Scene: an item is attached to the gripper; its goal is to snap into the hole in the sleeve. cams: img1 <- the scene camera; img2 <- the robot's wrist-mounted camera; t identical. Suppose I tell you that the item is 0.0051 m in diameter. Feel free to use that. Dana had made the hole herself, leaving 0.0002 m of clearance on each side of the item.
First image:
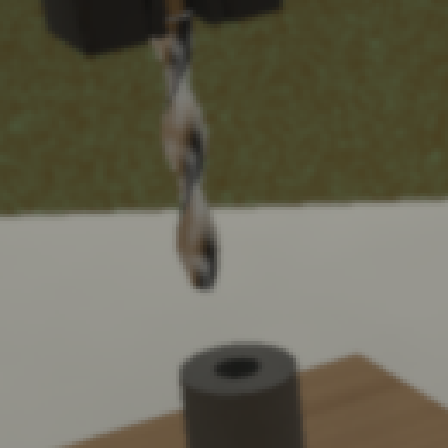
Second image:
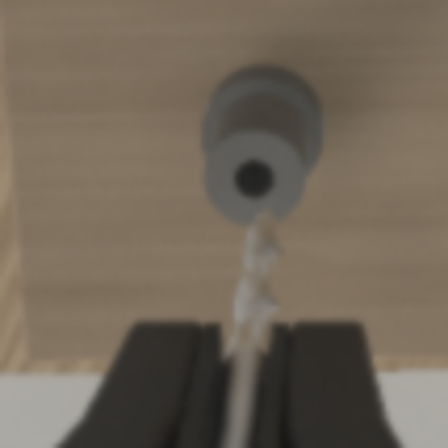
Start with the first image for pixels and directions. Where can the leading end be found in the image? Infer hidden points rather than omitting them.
(202, 284)

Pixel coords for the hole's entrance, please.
(237, 367)

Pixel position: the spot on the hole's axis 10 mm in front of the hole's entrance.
(229, 285)

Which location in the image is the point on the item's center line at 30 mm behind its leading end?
(171, 30)

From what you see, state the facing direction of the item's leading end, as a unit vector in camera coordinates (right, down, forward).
[0.12, 0.99, 0.09]

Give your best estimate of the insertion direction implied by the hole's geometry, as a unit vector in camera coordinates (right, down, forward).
[0.11, 0.99, 0.13]

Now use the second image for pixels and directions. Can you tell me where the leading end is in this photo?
(267, 227)

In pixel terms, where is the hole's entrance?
(254, 179)

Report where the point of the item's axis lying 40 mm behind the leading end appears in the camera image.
(242, 408)

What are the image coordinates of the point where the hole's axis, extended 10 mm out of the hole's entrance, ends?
(249, 209)

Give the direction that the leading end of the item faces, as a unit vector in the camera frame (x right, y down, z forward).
[0.02, -0.30, 0.95]

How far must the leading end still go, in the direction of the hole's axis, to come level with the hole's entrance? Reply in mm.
9.8 mm

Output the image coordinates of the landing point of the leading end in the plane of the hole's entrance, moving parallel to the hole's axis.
(271, 197)

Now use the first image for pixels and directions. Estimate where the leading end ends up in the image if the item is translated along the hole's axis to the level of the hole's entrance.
(210, 365)

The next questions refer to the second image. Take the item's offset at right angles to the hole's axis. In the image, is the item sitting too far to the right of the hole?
Yes

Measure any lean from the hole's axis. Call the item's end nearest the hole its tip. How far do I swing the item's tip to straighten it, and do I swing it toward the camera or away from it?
3°, away from the camera

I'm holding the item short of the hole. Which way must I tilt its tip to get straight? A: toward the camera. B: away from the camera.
B

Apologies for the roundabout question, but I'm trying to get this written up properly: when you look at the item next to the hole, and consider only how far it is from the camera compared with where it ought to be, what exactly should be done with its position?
Move it closer to the camera

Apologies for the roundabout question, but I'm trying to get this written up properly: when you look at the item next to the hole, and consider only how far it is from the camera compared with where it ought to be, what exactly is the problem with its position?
It's too far from the camera

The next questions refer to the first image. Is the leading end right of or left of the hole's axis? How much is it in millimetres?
Left, 3.1 mm

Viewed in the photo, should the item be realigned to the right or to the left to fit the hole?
Right

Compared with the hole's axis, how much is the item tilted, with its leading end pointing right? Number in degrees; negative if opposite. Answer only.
1

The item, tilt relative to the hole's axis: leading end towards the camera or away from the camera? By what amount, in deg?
Towards, 3°
